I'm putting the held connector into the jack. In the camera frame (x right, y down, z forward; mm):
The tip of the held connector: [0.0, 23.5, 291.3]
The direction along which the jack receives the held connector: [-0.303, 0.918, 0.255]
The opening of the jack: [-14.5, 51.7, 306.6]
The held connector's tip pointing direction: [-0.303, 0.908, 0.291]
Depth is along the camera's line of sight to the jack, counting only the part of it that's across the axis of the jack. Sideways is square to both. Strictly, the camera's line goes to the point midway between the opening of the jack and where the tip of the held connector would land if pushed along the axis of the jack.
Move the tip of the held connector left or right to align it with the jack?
left

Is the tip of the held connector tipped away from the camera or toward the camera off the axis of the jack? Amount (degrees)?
away, 2°

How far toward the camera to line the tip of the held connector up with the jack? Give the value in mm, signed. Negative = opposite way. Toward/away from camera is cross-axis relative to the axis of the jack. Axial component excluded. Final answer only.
-7
